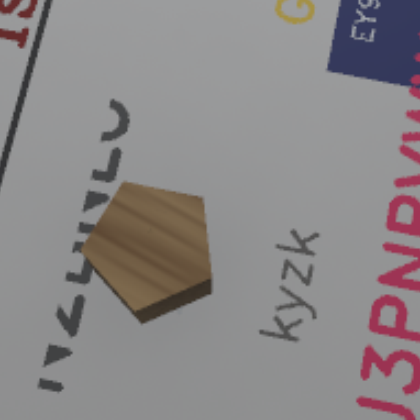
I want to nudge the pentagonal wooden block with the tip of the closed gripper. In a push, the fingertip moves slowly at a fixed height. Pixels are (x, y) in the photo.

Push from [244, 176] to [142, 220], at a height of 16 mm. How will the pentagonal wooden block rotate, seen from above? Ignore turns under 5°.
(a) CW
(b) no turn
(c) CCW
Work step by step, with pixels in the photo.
In the photo, it goes mostly left.
The center of mass is at [153, 253].
The push's line passes above the center of mass.
Pushing left, above the center of mass, turns it counterclockwise.
Answer: c
